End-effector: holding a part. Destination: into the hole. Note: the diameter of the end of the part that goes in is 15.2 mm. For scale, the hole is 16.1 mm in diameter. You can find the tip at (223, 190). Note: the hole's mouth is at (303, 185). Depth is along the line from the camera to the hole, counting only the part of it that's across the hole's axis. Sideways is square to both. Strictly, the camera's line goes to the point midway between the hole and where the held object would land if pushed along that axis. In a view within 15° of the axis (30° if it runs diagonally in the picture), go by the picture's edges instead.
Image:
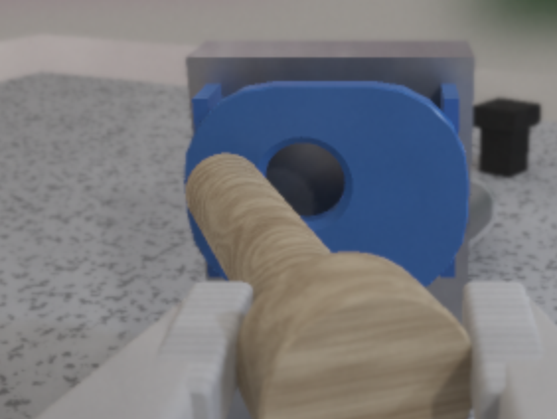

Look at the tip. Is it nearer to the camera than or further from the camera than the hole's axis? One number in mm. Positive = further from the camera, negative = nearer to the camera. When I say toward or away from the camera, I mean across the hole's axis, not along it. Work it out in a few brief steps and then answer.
Tip at (223, 190), hole at (303, 185)
Gap along the axis ≈ 2.4 mm
Pushed straight in, it lands at (225, 186)
Its miss has a component of 33.7 px further from the camera
Scale that way ≈ 4.84 px/mm
Offset = 33.7 / 4.84 = 7.0 mm
Answer: 7.0
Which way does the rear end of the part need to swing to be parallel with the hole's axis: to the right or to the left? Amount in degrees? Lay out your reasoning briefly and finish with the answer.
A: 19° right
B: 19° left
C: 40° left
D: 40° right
Tip at (223, 190)
50 mm back along its center line: (291, 284)
If it were straight, that would be at (163, 294)
The difference has a component of 112.5 px to the right
At about 6.93 px/mm, that's 112.5 / 6.93 = 16.2 mm
Its rear end leans asin(16.2 / 50) = 19° that way, so its tip points to the left
Answer: B
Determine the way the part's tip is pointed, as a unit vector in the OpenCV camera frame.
[-0.36, -0.38, 0.85]
